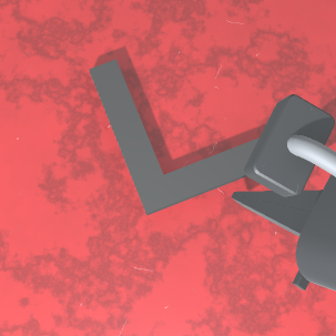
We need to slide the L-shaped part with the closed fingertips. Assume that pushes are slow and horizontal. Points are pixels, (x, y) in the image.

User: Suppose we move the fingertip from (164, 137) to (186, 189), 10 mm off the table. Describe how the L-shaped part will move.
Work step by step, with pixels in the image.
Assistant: In the image, it goes mostly down.
The center of mass is at (171, 149).
The push's line passes through the center of mass.
Pushing down, through the center of mass, slides it with almost no turn.
Answer: It slides along with almost no turn.
